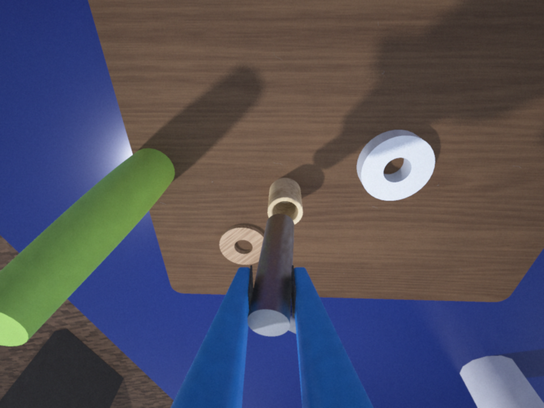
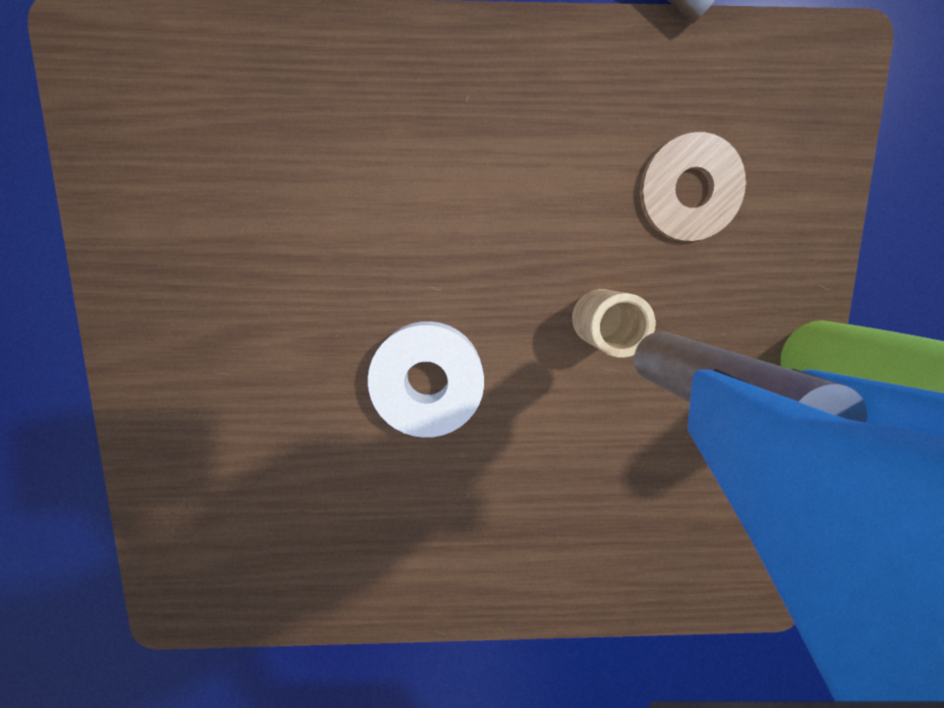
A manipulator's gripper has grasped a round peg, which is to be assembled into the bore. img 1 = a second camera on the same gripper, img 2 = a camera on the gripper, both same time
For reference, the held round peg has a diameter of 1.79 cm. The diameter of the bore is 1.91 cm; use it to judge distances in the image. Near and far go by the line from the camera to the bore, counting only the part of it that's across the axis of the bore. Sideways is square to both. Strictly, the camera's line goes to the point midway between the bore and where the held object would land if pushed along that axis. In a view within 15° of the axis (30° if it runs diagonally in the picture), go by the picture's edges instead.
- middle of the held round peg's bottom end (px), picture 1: (280, 225)
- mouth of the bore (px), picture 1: (285, 212)
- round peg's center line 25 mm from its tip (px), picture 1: (277, 251)
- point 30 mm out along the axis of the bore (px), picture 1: (285, 238)
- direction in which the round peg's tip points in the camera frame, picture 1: [0.10, -0.52, 0.85]
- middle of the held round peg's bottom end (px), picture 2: (658, 356)
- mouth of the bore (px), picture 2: (623, 326)
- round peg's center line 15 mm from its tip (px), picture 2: (681, 366)
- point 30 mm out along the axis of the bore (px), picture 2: (655, 338)
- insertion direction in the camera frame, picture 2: [-0.03, -0.20, 0.98]
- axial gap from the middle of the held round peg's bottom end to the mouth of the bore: 25.6 mm
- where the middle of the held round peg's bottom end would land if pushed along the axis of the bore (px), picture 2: (631, 343)
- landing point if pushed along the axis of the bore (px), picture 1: (280, 204)
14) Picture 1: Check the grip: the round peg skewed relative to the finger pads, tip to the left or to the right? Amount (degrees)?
5.6° right
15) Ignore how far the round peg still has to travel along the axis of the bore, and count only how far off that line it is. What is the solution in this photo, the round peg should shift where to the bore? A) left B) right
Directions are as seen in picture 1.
B
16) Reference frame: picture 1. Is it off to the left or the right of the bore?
left
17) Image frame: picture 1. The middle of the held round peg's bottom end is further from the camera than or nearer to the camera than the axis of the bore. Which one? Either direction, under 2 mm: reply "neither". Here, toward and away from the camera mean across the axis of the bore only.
nearer
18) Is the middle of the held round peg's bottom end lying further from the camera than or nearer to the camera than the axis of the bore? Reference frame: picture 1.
nearer
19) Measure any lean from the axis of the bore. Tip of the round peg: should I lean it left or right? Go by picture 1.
Left.
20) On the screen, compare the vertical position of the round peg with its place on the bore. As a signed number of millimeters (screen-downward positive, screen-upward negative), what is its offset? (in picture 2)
+5.3 mm
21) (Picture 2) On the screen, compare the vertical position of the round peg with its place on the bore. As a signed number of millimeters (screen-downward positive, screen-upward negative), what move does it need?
-5.3 mm
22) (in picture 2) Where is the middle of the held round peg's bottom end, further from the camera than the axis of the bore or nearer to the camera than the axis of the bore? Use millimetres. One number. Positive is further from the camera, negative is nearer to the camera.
6.1
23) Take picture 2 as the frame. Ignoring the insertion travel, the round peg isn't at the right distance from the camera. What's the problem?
It's too far from the camera.
